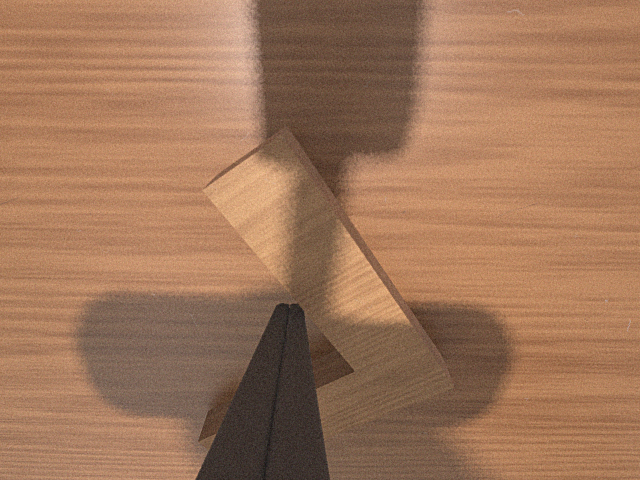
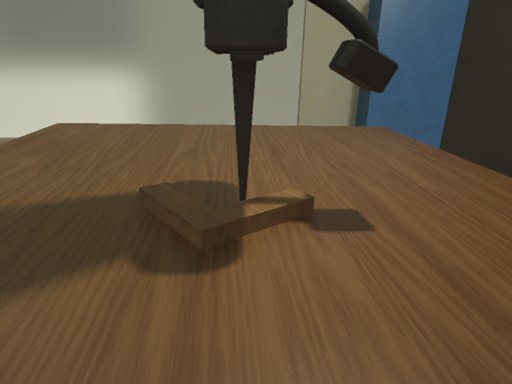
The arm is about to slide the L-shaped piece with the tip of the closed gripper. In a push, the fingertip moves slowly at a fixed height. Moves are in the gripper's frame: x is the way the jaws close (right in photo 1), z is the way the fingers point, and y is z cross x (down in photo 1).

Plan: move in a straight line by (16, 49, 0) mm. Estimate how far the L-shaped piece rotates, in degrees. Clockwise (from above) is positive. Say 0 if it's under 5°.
0
